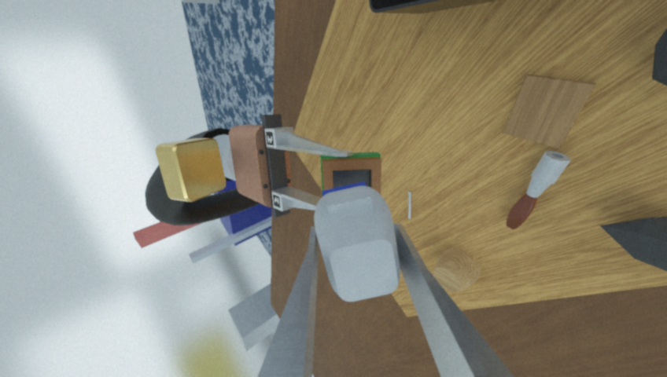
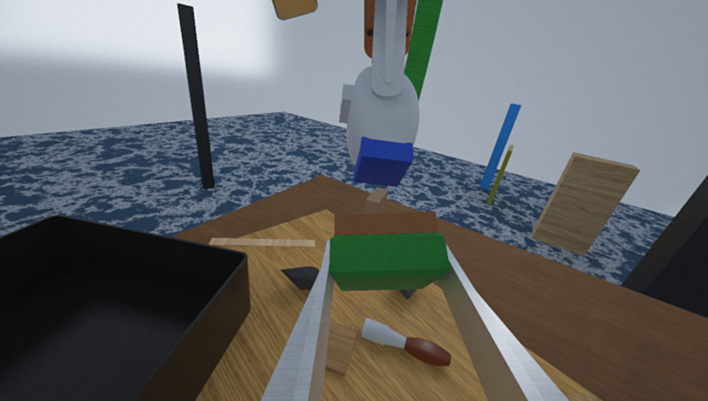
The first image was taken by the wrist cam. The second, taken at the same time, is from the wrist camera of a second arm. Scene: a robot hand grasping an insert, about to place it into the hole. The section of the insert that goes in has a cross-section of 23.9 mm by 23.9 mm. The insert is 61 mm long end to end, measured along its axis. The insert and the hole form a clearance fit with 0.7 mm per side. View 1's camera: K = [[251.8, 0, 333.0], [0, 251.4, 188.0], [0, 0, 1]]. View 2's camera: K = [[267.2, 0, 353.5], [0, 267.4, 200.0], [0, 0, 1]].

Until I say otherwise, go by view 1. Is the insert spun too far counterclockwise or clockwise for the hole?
Counterclockwise

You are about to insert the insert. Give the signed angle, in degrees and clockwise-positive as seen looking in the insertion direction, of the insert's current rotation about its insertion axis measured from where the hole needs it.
-10°

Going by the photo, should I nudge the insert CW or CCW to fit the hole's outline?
Nudge it 10° CW.

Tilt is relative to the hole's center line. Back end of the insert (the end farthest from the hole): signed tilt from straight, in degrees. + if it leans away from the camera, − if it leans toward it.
4°

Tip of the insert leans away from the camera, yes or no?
No

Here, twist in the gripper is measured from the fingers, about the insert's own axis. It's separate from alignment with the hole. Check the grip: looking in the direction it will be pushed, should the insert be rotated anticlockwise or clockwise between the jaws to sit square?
It should be rotated clockwise between the jaws.

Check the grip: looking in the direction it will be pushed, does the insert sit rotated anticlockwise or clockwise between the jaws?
It sits rotated anticlockwise between the jaws.

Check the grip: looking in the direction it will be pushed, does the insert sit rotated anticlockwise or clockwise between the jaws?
It sits rotated anticlockwise between the jaws.

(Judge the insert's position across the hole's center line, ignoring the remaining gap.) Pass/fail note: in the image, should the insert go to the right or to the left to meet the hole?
To the right
